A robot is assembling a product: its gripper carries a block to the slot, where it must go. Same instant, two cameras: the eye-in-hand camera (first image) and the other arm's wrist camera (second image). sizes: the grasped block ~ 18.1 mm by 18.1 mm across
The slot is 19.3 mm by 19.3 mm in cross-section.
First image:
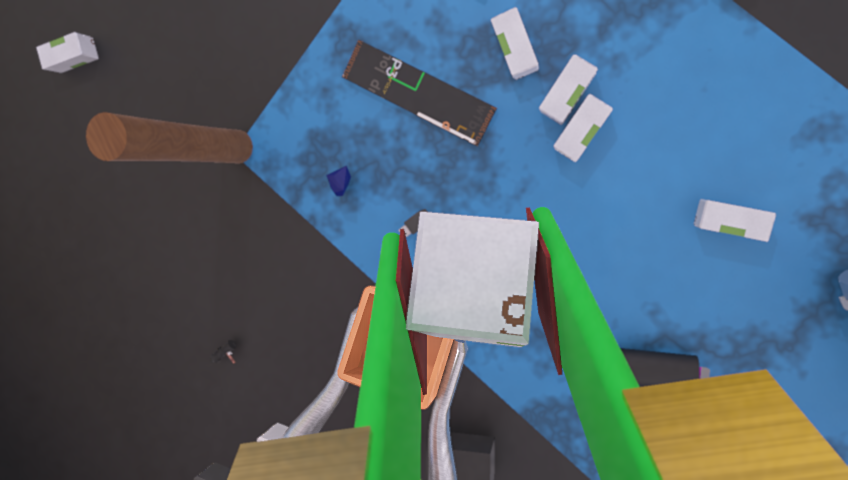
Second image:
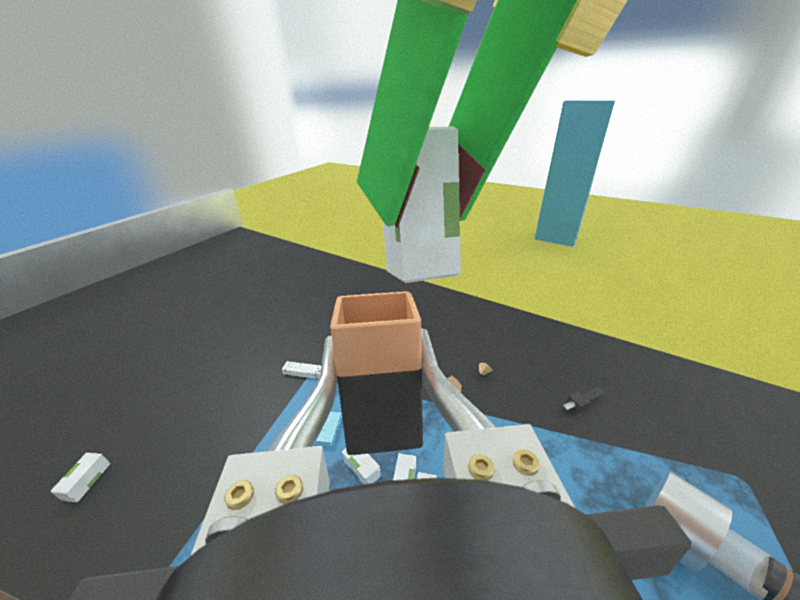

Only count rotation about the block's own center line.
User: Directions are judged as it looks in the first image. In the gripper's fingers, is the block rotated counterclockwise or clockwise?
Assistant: clockwise
